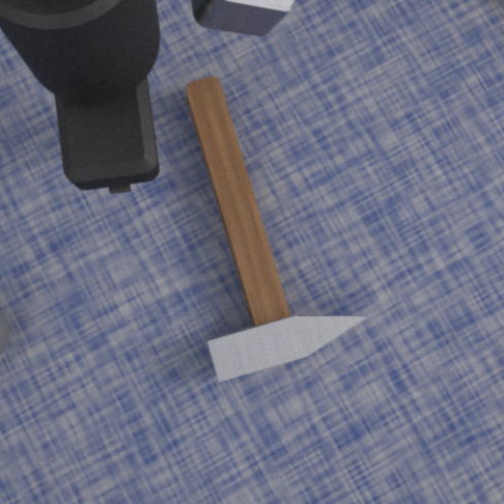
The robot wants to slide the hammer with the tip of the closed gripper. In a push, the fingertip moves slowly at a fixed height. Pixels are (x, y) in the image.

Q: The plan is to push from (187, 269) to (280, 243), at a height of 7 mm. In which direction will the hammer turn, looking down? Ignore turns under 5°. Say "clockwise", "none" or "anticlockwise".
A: clockwise
